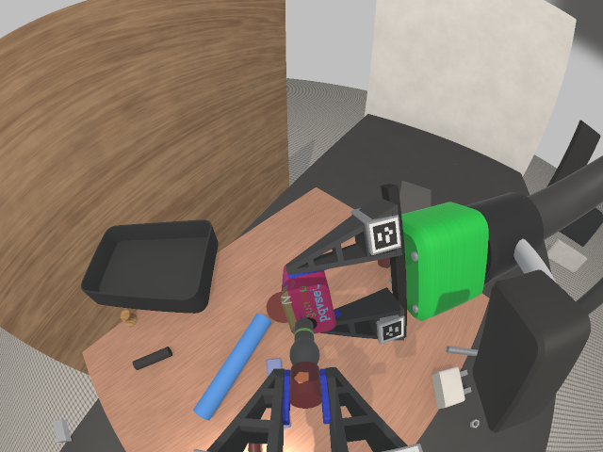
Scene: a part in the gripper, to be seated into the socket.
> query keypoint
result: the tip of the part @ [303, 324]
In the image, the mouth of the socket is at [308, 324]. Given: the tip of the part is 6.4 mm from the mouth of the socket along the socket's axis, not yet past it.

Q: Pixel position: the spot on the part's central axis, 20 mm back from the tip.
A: [304, 354]
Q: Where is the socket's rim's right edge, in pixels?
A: [317, 323]
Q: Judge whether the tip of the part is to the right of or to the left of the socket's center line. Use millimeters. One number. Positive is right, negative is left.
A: -2.3
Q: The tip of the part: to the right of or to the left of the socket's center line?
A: Left
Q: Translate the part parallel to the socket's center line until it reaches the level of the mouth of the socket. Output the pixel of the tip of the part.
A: [303, 317]
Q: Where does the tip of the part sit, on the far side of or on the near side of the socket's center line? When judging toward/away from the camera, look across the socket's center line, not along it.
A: Near side
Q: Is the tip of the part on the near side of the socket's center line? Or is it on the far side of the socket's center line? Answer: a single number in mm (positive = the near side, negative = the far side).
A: 5.1
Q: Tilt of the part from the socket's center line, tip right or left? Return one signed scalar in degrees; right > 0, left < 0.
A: 1
